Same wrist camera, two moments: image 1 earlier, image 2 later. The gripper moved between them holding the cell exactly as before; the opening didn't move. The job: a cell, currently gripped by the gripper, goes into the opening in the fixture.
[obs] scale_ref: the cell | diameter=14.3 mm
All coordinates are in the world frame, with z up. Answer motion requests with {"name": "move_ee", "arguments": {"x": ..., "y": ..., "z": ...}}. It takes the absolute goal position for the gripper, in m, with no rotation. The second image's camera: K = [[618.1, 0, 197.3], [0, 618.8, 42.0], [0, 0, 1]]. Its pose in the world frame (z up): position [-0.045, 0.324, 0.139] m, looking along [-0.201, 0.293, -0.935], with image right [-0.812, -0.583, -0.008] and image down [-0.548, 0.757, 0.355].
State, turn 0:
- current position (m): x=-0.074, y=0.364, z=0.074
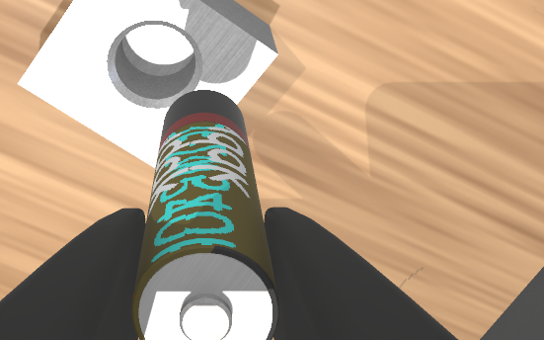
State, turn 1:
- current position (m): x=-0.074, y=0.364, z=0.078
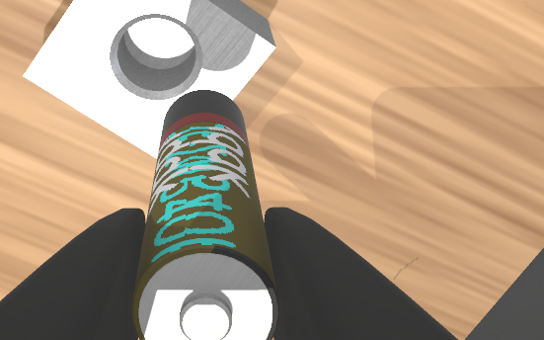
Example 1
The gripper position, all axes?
x=-0.074, y=0.364, z=0.078
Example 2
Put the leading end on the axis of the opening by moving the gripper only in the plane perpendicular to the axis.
{"name": "move_ee", "arguments": {"x": -0.064, "y": 0.368, "z": 0.078}}
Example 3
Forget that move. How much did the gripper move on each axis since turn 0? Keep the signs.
x=0.000, y=0.000, z=0.004
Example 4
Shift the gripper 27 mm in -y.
{"name": "move_ee", "arguments": {"x": -0.074, "y": 0.337, "z": 0.078}}
